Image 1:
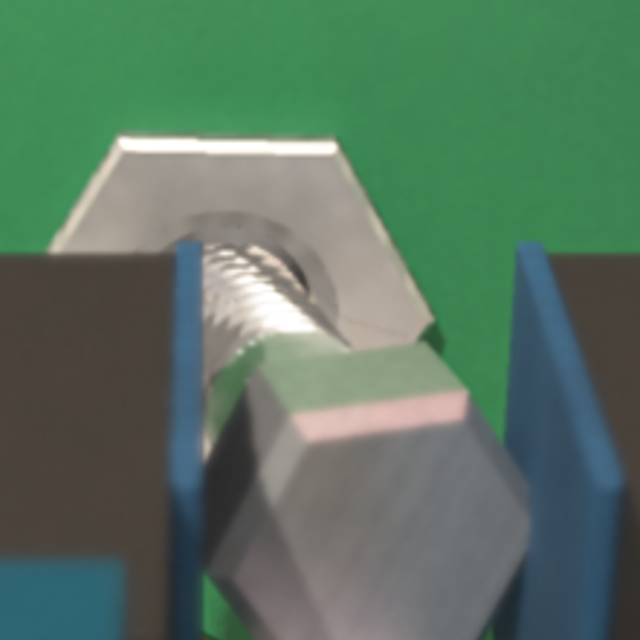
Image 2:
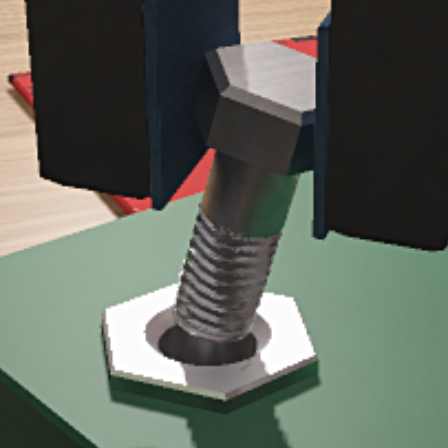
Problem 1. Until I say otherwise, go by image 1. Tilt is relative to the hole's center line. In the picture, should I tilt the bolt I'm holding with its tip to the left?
No
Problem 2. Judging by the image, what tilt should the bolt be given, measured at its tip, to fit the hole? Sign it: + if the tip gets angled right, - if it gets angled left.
14°
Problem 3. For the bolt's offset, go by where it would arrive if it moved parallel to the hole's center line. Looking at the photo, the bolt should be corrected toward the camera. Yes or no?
No
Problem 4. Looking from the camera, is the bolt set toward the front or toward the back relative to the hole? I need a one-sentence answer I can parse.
It is set toward the front.
